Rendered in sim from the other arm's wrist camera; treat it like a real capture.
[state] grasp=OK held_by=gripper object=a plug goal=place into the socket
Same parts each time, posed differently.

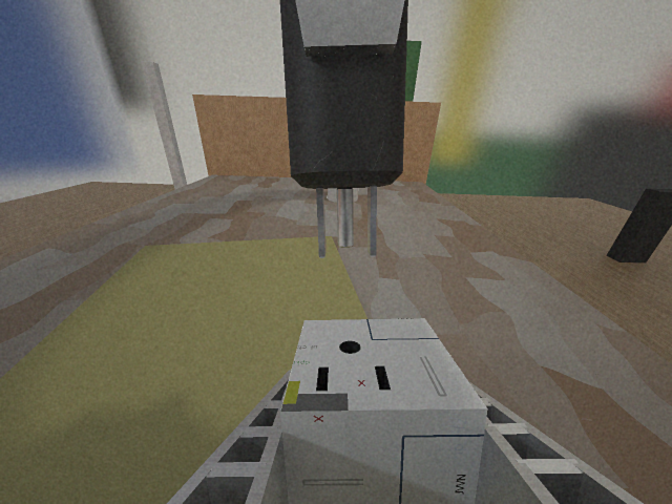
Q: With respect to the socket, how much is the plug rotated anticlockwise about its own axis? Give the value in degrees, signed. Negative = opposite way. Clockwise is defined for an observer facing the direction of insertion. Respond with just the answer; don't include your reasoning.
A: 0

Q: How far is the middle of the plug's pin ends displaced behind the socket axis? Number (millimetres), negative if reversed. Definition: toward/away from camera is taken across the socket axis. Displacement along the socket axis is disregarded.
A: 17.4
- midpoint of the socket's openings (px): (351, 362)

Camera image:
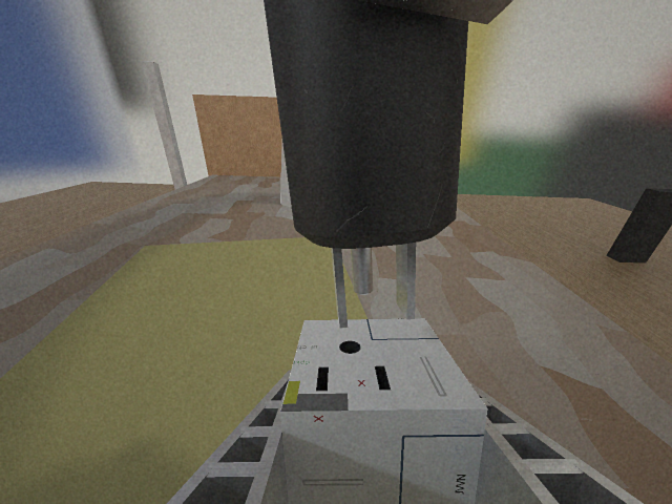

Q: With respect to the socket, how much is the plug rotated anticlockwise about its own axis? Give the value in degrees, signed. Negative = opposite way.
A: 5

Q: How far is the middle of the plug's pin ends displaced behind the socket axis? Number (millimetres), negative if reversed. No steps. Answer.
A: -0.2
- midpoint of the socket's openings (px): (351, 362)

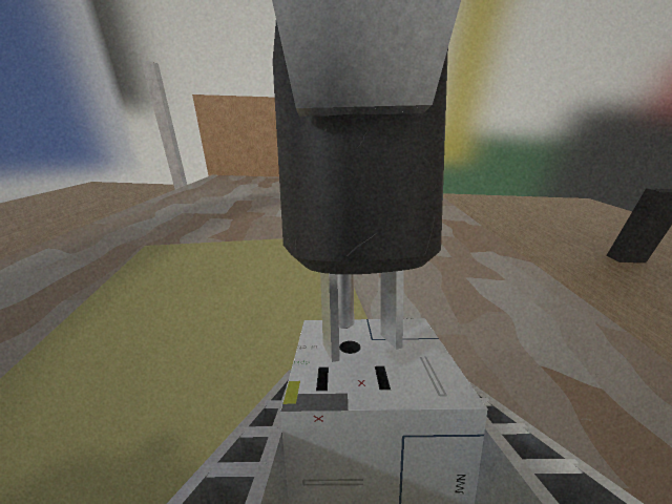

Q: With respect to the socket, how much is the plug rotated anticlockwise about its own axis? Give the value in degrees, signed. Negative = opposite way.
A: 17

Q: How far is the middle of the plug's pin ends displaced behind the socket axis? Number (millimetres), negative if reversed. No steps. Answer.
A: -2.7
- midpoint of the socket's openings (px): (351, 362)

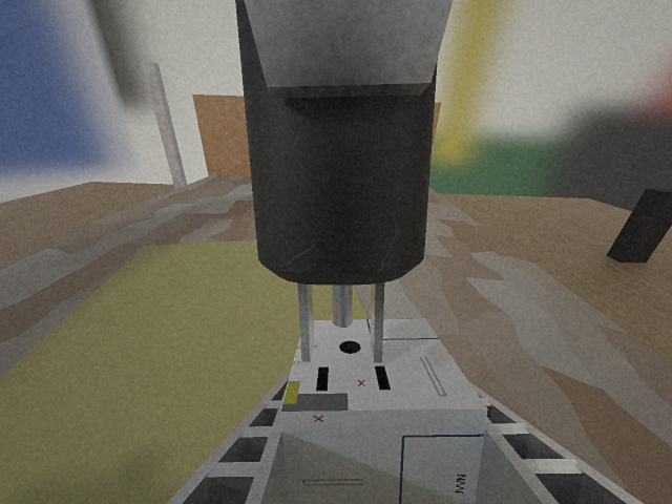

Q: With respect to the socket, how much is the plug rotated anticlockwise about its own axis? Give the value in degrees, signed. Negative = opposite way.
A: -1

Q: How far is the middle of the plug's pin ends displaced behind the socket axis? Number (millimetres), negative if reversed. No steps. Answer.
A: -4.3
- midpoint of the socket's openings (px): (351, 362)

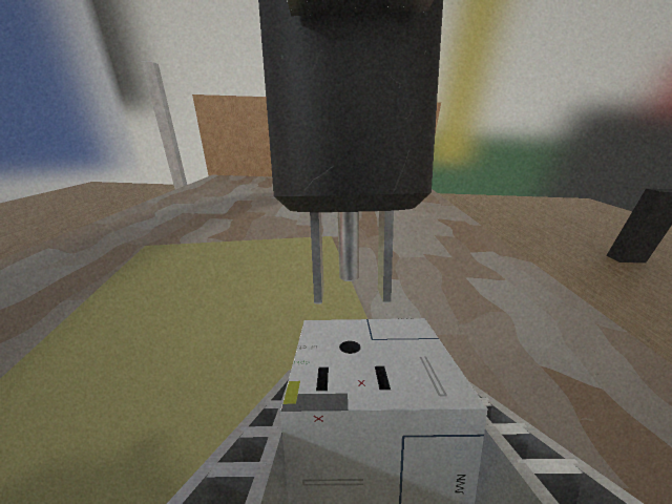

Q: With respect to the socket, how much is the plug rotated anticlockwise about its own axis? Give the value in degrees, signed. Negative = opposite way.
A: 0

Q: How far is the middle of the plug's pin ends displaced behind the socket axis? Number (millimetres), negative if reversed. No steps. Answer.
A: 0.0
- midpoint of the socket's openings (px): (351, 362)

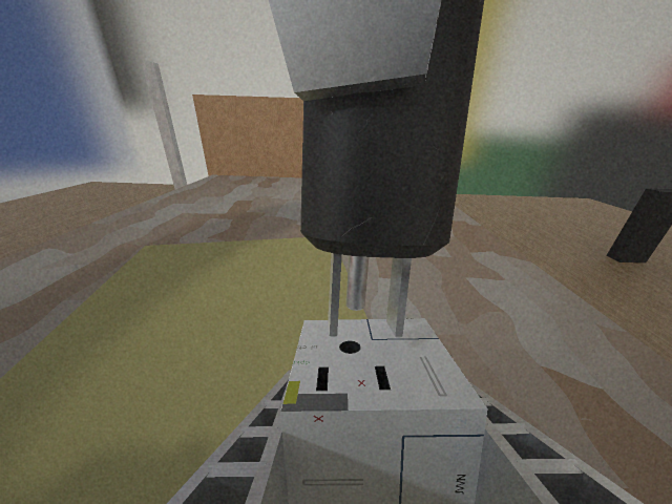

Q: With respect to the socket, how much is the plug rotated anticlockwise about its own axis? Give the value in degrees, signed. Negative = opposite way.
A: 5

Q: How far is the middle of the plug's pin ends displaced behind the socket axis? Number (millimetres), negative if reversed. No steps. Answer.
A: 0.2
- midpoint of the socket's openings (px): (351, 362)

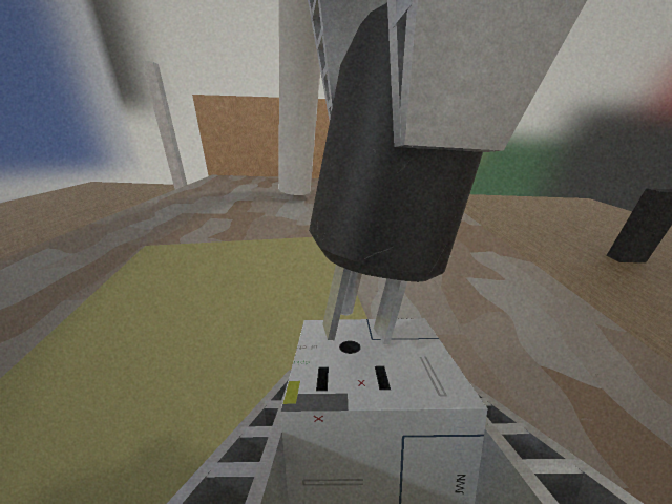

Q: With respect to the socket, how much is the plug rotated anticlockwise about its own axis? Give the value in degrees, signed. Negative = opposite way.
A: 13

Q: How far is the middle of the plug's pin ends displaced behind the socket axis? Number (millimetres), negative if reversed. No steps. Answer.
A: 4.6
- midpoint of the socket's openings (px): (351, 362)

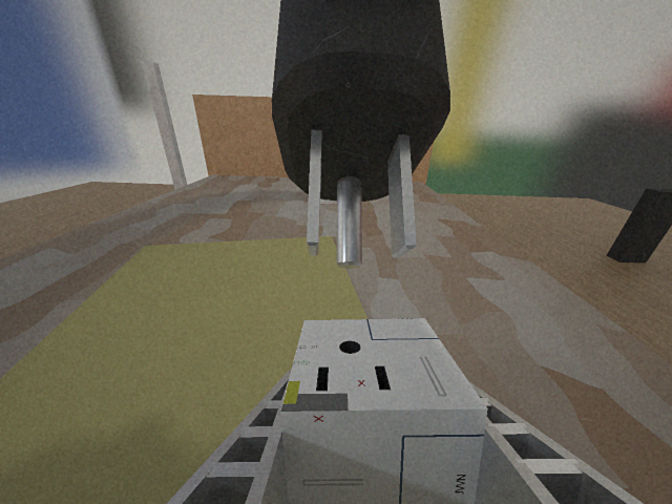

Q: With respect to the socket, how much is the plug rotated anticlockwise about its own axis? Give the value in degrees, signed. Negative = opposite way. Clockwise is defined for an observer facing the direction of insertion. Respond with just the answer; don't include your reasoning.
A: 4

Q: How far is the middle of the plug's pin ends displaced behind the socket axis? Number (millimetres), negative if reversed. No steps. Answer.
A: -12.4
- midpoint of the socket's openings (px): (351, 362)
